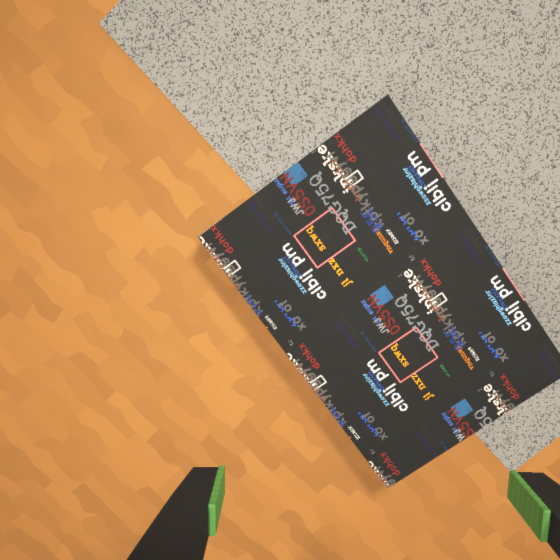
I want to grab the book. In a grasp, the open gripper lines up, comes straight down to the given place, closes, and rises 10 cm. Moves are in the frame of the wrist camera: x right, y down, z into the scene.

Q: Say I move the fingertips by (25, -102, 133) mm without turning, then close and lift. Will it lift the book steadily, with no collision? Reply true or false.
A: false

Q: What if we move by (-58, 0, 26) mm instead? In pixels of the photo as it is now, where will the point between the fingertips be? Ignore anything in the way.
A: (191, 447)

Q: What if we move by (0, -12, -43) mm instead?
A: (405, 516)

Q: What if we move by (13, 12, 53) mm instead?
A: (371, 451)

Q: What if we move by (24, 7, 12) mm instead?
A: (432, 483)

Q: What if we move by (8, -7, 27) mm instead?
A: (372, 429)
